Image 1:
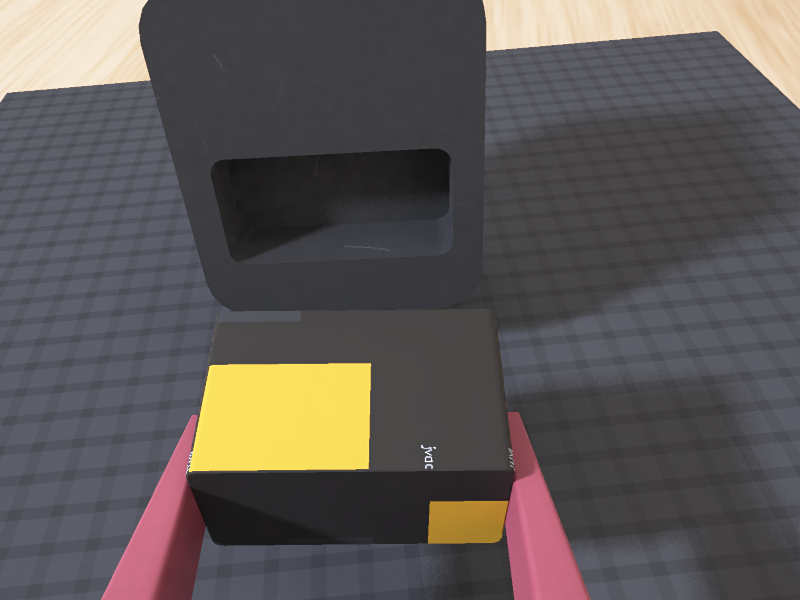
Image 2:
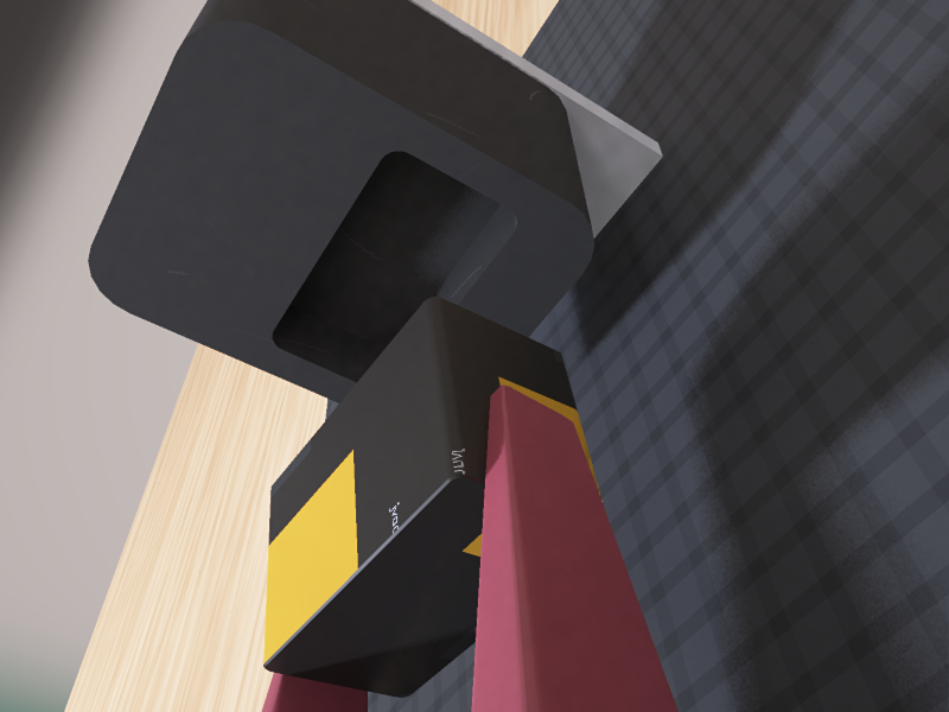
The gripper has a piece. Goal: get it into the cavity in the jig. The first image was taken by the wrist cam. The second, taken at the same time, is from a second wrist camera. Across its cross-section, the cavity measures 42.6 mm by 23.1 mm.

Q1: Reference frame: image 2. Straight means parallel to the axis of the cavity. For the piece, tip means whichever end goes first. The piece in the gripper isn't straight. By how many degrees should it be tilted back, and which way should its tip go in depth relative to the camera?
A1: 4°, tip away from the camera
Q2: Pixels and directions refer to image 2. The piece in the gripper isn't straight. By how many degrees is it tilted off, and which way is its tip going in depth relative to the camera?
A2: 4°, tip toward the camera
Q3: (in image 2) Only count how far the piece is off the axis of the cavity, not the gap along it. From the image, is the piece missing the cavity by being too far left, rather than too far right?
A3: No
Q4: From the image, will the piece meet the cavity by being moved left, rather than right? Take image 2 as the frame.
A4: Yes
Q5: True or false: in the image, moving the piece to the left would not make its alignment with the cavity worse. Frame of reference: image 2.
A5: True
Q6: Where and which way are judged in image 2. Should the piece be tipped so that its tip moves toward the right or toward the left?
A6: Its tip should move toward the right.
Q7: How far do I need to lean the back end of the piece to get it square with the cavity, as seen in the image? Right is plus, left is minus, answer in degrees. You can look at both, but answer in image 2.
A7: -7°
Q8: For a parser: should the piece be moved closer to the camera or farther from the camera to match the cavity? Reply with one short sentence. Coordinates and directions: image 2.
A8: It should be moved farther from the camera.
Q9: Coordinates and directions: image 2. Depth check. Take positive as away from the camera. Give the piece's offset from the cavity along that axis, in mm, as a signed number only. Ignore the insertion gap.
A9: -3.6
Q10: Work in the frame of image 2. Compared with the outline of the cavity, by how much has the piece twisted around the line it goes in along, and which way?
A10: Clockwise, 3°.
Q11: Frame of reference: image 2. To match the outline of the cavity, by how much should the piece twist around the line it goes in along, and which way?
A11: Anticlockwise, 3°.
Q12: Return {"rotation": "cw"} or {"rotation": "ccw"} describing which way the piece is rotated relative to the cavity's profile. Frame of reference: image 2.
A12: {"rotation": "cw"}
